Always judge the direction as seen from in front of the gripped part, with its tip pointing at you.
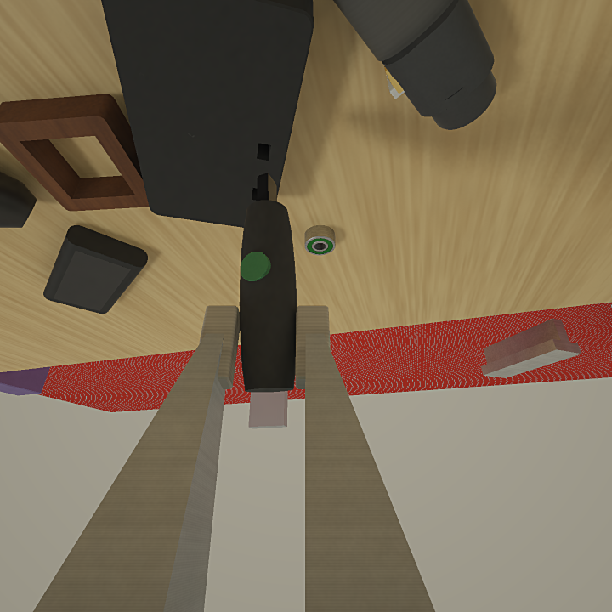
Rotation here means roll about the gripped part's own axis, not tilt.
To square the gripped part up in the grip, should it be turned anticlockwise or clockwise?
anticlockwise
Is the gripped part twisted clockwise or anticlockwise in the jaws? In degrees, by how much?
clockwise, 21°
